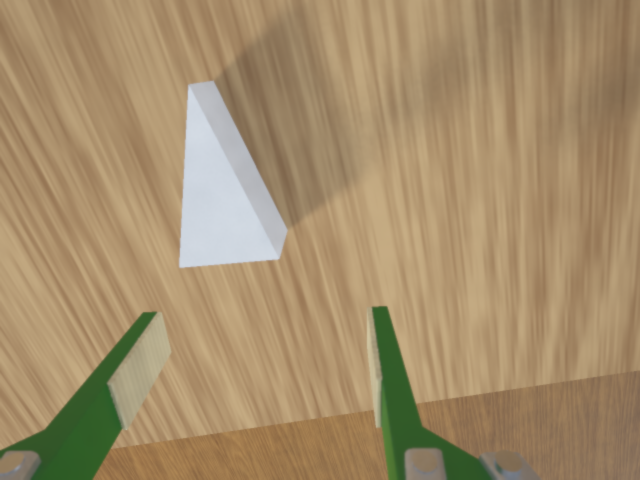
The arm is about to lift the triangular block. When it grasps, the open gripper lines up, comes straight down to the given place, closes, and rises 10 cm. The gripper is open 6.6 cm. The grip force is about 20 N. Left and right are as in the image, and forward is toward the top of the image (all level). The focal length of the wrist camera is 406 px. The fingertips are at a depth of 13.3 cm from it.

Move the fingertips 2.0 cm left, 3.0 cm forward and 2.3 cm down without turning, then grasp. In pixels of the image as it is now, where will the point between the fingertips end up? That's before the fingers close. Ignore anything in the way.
(215, 218)

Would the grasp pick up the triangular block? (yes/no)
no

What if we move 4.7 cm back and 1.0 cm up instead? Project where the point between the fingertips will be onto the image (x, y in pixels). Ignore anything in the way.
(268, 458)

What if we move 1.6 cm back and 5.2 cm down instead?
(285, 290)

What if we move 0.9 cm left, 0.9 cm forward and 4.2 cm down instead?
(258, 249)

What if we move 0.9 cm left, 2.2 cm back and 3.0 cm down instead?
(257, 329)

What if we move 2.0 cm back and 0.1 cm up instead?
(268, 379)

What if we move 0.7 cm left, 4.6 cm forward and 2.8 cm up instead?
(200, 231)
